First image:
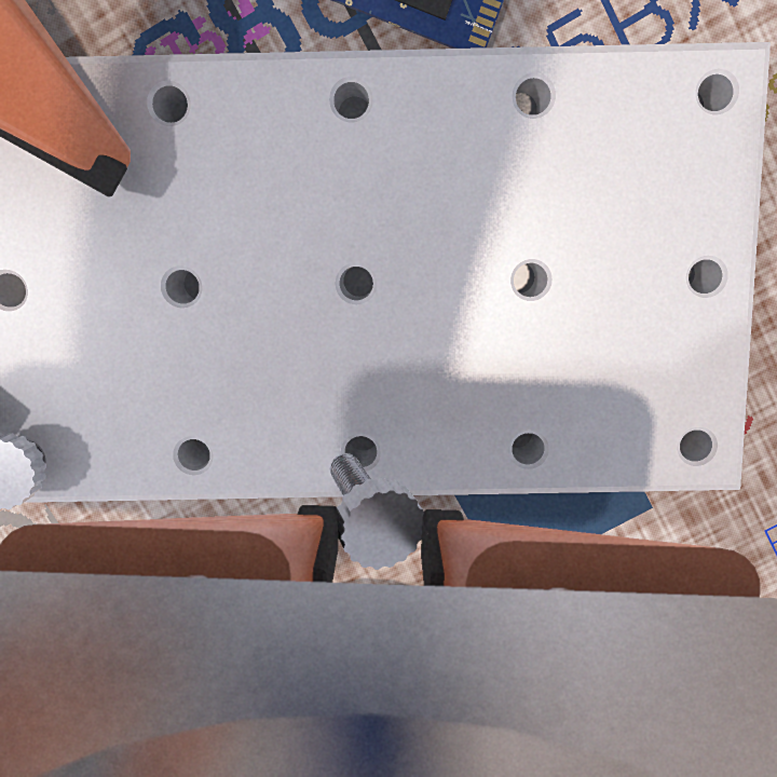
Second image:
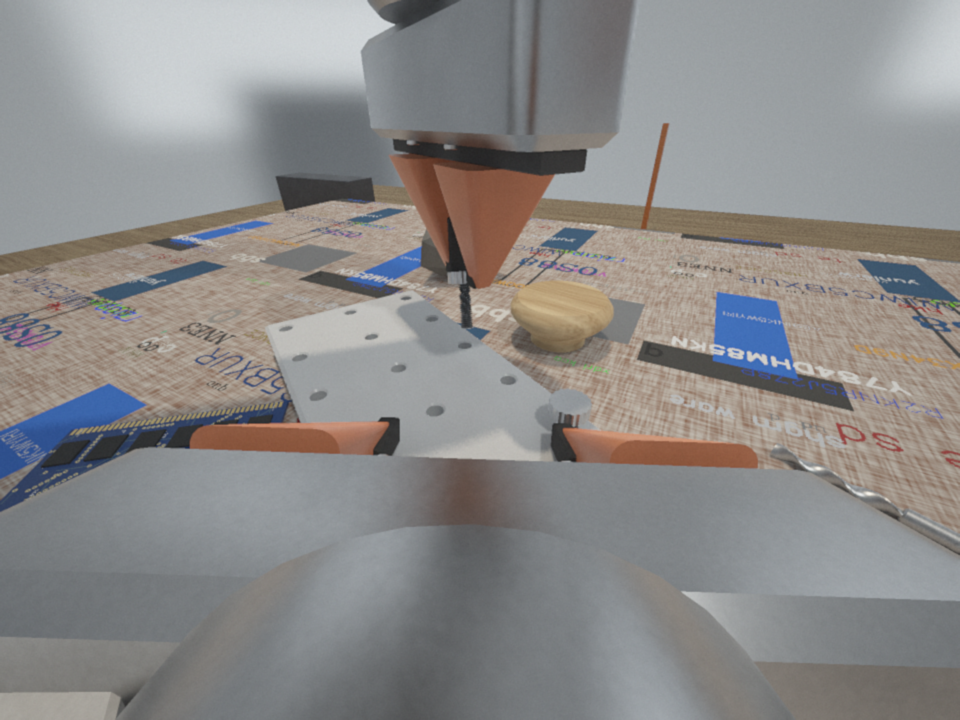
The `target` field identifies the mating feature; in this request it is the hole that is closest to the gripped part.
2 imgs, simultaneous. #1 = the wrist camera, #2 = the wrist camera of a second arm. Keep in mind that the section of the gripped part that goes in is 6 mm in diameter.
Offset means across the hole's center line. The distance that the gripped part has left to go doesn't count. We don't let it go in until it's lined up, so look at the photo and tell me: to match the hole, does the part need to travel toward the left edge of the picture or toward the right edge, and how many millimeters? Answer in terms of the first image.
Toward the right edge, 2.8 mm
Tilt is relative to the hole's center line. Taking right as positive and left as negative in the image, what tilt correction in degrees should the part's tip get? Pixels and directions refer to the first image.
19.3°
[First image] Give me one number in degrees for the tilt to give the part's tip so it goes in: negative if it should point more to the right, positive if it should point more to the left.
-19.3°
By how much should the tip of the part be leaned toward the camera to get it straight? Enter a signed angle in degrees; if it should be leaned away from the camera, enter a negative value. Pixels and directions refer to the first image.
-5.1°
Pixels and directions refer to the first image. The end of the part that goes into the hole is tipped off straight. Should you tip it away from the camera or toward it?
away
